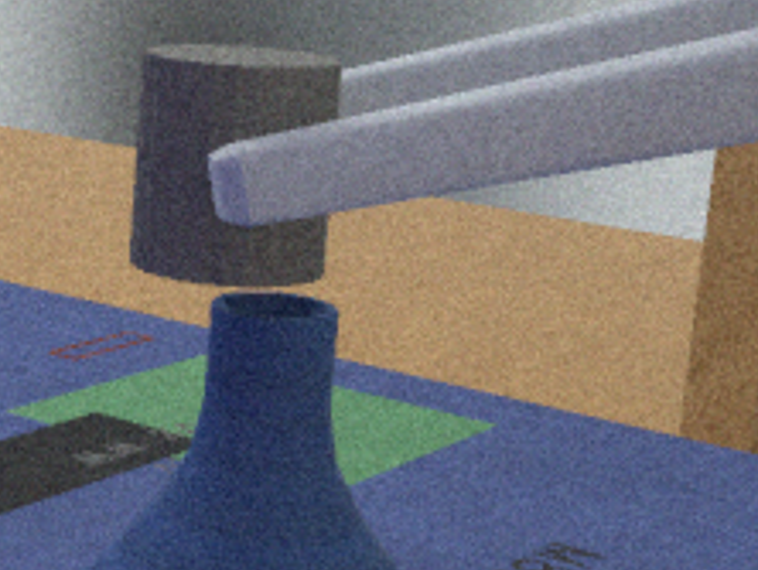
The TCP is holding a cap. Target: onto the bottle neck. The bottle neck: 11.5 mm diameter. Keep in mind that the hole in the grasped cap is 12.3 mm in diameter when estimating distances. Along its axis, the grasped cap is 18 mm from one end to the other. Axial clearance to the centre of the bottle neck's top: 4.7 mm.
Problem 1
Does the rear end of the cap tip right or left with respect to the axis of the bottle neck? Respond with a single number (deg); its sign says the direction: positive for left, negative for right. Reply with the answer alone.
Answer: 0
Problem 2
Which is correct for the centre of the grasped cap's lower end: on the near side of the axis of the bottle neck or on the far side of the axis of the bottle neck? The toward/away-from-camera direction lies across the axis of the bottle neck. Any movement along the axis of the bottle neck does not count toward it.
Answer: near side
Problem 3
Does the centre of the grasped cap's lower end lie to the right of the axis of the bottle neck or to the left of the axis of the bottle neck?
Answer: left
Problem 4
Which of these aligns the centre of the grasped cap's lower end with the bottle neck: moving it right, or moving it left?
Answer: right
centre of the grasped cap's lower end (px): (225, 266)
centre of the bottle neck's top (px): (274, 304)
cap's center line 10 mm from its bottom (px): (234, 152)
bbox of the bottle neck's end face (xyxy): [211, 290, 339, 320]
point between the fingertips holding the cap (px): (192, 167)
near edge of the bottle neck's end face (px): (274, 319)
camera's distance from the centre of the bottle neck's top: 18.1 cm
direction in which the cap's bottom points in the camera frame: [-0.04, 0.98, 0.22]
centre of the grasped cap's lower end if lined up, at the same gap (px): (279, 254)
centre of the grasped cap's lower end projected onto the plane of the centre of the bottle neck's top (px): (221, 319)
